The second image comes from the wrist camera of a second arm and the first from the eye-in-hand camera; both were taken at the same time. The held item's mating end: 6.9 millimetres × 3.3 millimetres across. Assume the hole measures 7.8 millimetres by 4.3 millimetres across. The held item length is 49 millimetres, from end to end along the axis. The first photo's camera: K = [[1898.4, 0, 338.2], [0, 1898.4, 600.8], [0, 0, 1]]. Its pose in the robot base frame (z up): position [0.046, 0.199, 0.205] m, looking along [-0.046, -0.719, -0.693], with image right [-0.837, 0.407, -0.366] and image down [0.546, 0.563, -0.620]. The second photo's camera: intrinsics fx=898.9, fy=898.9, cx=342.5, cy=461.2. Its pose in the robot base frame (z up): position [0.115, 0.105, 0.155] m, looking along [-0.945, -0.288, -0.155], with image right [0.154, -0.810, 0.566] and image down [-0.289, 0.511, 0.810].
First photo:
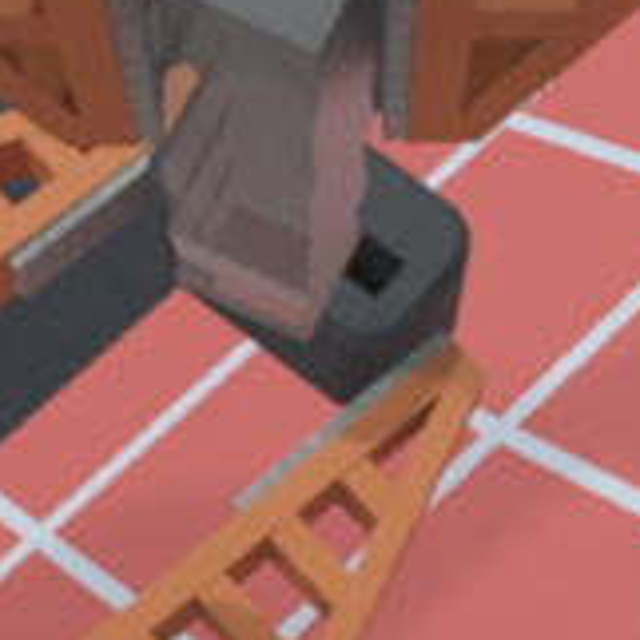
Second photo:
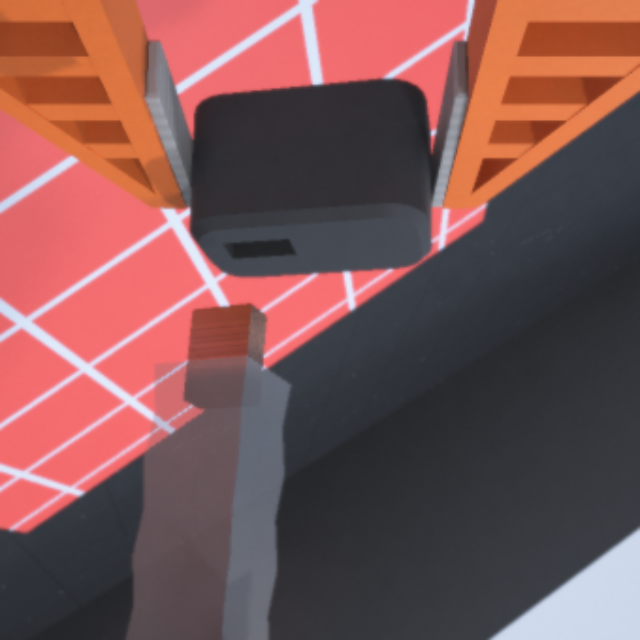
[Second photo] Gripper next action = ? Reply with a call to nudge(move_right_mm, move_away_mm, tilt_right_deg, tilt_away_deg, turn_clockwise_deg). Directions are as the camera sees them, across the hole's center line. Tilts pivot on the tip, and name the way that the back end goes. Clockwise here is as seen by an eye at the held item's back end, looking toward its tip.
nudge(3.1, 10.4, 3, 1, 13)
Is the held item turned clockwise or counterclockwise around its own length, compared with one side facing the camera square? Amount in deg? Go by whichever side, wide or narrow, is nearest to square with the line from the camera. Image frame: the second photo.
counterclockwise, 32 degrees
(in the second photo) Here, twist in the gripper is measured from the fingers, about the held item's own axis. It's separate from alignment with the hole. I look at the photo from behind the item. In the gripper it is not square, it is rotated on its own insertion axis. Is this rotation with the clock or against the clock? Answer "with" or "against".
with
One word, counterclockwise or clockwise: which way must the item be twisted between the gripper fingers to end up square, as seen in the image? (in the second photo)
counterclockwise
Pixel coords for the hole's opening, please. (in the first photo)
(354,253)
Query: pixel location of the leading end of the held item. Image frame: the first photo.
(268,291)
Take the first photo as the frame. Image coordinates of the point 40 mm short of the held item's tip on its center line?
(268,33)
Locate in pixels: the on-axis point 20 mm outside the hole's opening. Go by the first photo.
(359,137)
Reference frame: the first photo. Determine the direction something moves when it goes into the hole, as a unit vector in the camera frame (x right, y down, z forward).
[-0.01, 0.25, 0.97]
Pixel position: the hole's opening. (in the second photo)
(260,249)
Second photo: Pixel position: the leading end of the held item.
(229,311)
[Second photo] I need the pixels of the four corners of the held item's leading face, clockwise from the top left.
(192,309), (251,302), (267,314), (209,320)
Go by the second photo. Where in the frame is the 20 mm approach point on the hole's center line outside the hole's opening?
(255,416)
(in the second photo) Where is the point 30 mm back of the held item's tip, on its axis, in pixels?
(202,609)
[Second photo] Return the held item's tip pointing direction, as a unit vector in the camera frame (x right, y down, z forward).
[0.06, -0.98, 0.21]
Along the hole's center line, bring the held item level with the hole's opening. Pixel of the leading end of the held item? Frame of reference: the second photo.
(233,205)
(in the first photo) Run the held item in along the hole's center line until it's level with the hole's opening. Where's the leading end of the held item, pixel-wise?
(271,349)
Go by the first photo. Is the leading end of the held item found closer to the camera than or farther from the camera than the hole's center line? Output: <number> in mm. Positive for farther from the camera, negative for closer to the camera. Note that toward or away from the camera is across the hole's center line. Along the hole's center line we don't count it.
-8
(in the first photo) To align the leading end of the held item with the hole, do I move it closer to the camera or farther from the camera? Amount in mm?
farther, 8 mm
